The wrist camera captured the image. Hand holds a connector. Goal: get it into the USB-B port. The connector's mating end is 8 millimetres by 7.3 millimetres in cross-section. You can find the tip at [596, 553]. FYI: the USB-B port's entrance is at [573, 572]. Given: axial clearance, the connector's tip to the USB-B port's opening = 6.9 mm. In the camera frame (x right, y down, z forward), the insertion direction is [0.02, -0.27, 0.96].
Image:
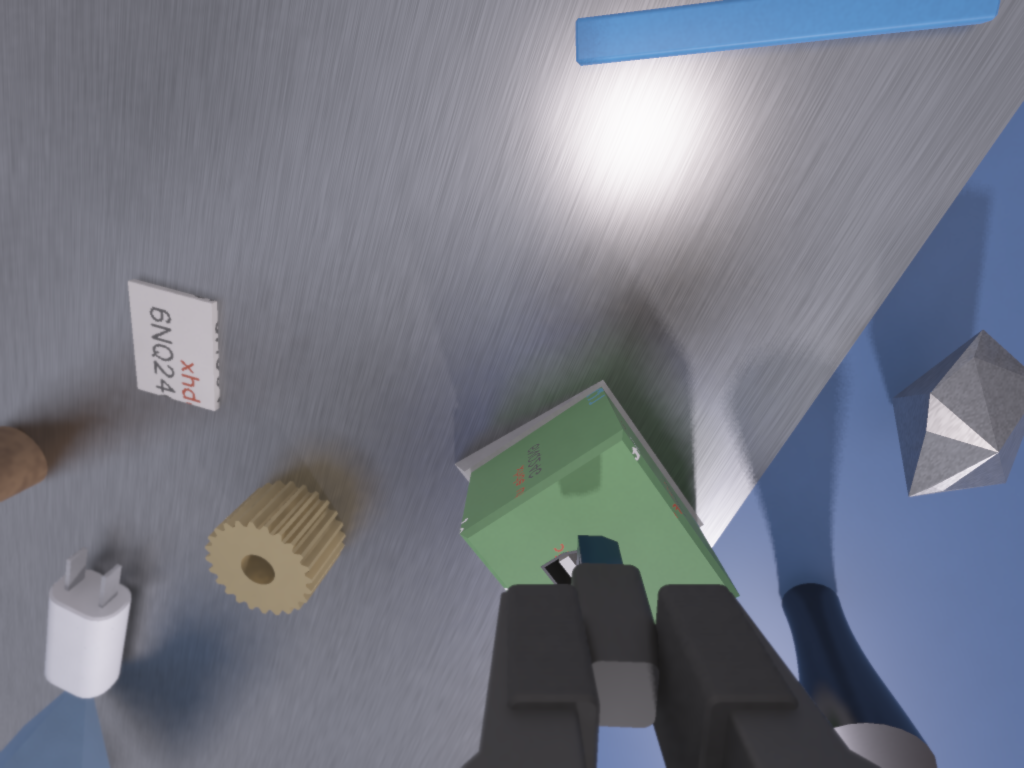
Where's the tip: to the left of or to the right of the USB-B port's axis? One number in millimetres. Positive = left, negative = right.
-5.1
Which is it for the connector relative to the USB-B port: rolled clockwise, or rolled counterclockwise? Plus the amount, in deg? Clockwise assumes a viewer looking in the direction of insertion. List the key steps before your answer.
Across its tip, its midline runs from [576, 553] to [616, 554]
Matched to the USB-B port, that would run from [580, 563] to [613, 544]
So it's rolled about 36° clockwise
Final answer: 36° clockwise
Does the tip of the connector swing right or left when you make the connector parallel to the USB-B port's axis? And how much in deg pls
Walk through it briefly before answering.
Tip at [596, 553]
30 mm back along its center line: [619, 681]
If it were straight, that would be at [626, 678]
The difference has a component of 7.0 px left
At about 7.51 px/mm, that's 7.0 / 7.51 = 0.9 mm
Its tail end leans asin(0.9 / 30) = 2° that way, so its tip points right
Final answer: 2° left
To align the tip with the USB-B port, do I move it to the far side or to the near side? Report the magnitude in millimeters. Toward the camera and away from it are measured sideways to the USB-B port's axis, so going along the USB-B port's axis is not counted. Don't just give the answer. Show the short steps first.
Tip at [596, 553], USB-B port at [573, 572]
Gap along the axis ≈ 6.9 mm
Pushed straight in, it lands at [592, 534]
Its miss has a component of 34.7 px to the near side
Scale that way ≈ 4.48 px/mm
Offset = 34.7 / 4.48 = 7.7 mm
Final answer: 7.7 mm to the far side
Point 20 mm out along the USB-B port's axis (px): [584, 643]
